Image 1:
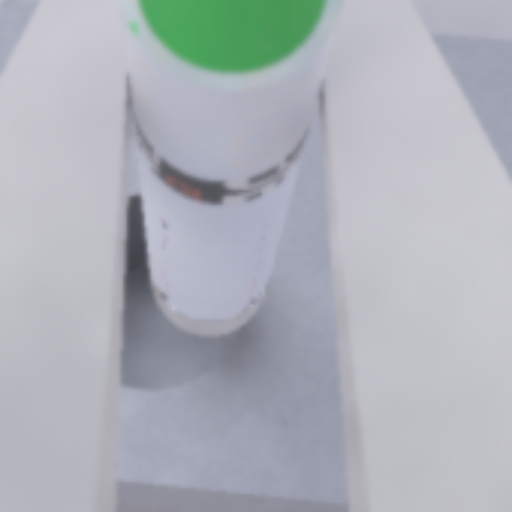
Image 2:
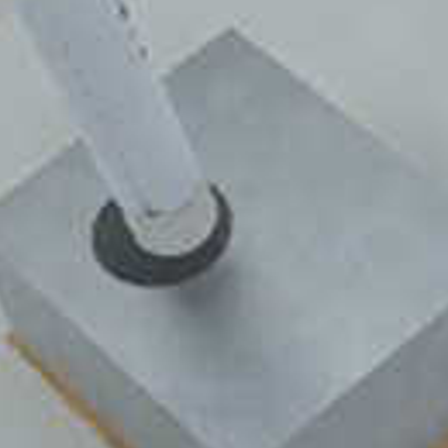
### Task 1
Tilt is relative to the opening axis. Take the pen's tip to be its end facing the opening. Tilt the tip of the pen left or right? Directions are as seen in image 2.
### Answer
Left

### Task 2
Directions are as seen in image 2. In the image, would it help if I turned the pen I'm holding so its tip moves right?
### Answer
No

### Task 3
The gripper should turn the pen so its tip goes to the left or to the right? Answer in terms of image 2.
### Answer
So the tip goes to the left.

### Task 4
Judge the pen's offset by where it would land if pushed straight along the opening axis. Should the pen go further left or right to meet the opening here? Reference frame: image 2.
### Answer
left

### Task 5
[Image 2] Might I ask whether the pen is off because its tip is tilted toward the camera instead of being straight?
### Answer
No

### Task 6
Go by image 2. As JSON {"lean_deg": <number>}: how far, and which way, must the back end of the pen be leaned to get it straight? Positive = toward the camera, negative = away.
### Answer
{"lean_deg": -5}

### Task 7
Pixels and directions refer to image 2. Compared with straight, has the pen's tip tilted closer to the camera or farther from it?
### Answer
Farther from the camera.

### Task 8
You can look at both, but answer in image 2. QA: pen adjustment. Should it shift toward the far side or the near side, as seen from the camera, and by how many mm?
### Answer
Far side, 5.2 mm

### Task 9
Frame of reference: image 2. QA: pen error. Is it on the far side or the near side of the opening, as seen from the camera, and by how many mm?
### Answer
Near side, 5.2 mm
